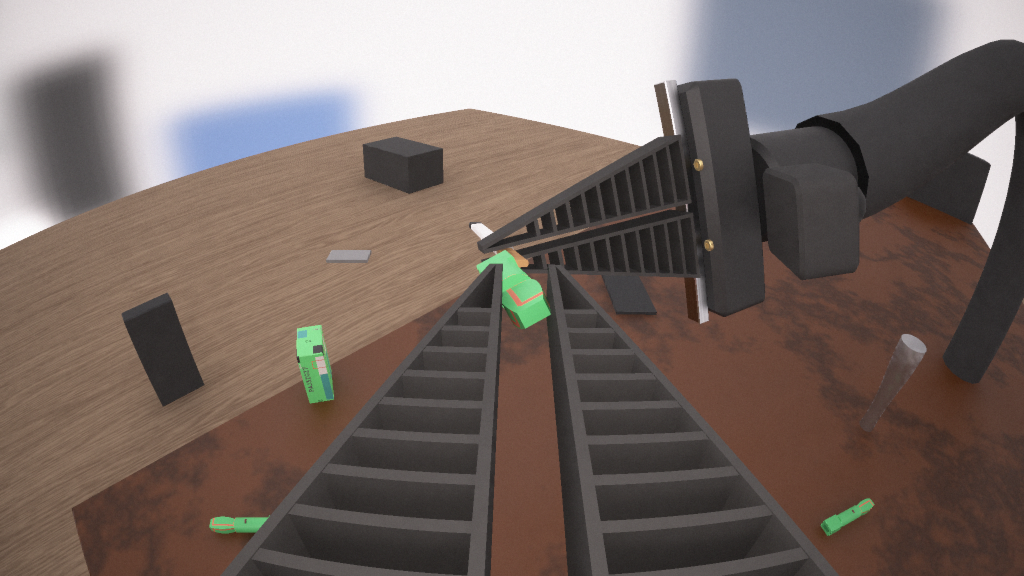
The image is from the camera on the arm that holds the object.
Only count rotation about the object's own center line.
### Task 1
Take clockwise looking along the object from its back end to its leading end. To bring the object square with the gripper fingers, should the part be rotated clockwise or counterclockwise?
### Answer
clockwise
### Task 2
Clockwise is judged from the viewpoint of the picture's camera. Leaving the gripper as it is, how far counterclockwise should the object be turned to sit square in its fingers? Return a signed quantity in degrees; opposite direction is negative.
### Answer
-28
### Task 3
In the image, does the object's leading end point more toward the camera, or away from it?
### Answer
away
